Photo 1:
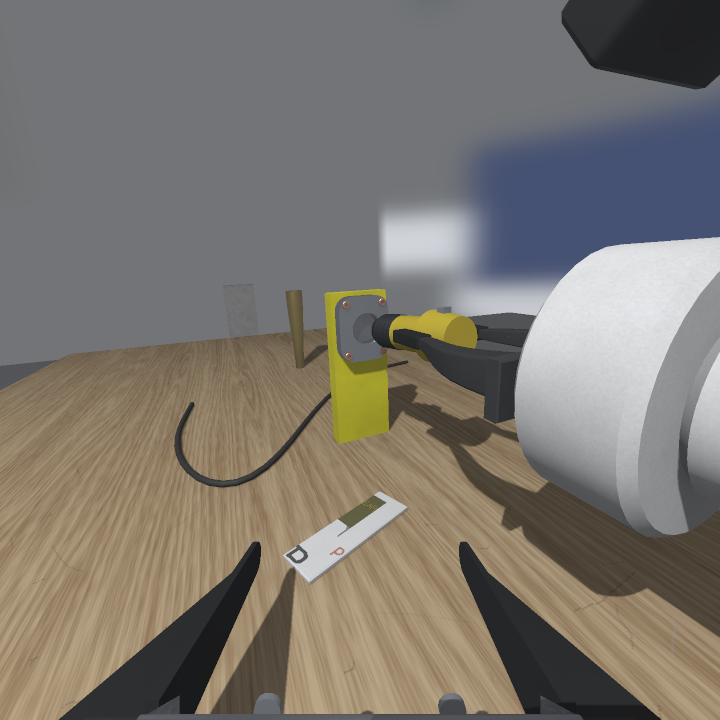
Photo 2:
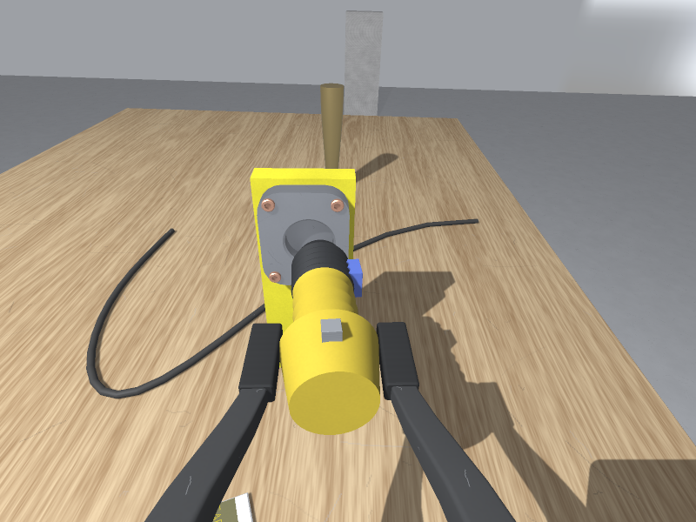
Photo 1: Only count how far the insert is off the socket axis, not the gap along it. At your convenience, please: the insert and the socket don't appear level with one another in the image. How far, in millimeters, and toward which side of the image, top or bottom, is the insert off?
Toward the top, 2 mm

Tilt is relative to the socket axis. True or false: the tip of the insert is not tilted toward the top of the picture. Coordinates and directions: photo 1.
True

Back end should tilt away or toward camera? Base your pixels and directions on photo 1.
toward

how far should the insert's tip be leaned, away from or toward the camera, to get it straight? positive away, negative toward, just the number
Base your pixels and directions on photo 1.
+3°

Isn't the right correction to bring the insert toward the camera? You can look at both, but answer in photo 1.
Yes

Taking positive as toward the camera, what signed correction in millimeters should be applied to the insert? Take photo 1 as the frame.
+5 mm

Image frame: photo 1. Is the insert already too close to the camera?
No
